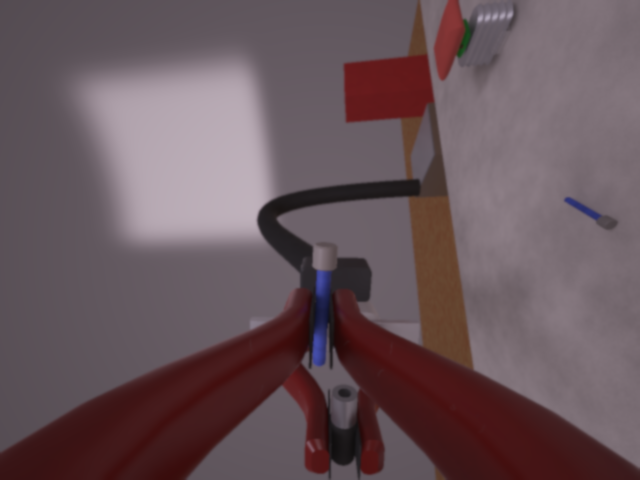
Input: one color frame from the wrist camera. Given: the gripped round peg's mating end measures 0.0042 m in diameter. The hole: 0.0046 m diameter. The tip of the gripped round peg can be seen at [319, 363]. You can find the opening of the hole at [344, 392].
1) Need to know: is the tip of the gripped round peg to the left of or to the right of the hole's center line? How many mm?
Left, 8.8 mm
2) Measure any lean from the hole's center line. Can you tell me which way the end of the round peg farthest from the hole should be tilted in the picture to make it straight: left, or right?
Left
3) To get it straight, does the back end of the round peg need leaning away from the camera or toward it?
Away from the camera
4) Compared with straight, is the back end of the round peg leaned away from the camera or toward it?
Toward the camera
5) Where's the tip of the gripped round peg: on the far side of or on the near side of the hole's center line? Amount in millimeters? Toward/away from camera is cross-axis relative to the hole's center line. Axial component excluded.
Near side, 1.8 mm
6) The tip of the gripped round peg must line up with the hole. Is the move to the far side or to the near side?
Far side
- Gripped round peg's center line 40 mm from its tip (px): [325, 245]
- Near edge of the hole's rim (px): [344, 397]
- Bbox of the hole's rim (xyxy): [337, 388, 351, 397]
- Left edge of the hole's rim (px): [337, 392]
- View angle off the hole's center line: 53 degrees
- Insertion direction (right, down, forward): [-0.02, 0.99, 0.15]
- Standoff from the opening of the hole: 11.5 mm
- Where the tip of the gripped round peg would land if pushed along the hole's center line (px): [318, 395]
